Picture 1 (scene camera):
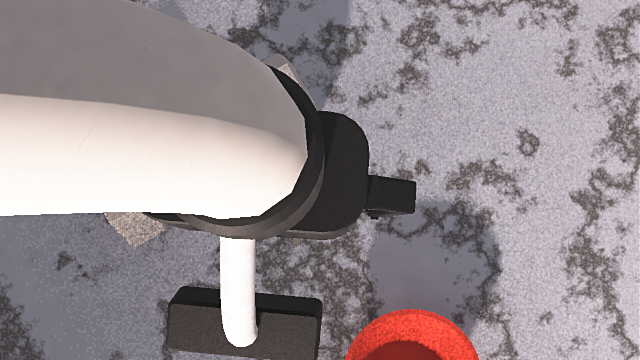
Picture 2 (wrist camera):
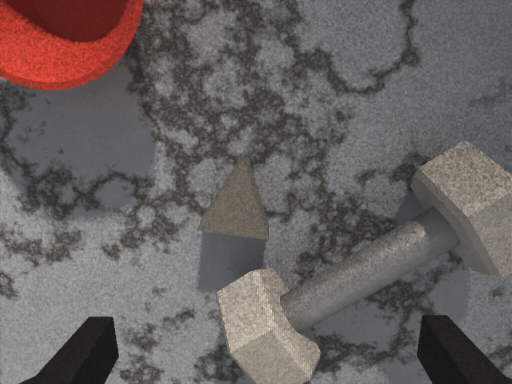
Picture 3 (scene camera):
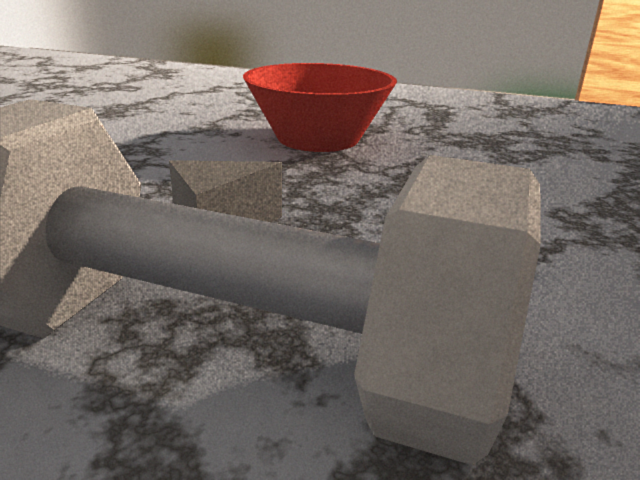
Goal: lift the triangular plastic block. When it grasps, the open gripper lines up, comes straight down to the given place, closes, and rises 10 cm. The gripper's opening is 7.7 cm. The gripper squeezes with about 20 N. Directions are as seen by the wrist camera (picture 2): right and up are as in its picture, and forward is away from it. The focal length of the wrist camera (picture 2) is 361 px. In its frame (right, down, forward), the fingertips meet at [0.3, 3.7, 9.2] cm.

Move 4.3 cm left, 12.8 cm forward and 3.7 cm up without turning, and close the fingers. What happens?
A finger hits the triangular plastic block on the way in.

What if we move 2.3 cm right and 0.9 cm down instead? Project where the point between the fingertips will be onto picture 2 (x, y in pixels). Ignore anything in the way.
[355, 373]
